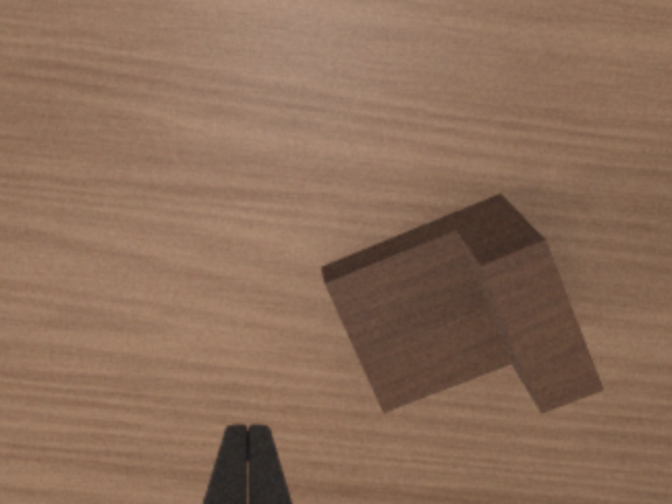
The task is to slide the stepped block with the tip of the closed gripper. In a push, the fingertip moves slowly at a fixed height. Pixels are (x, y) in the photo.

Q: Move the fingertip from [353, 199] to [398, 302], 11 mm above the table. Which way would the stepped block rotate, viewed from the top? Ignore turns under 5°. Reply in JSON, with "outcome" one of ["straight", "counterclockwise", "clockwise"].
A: {"outcome": "counterclockwise"}
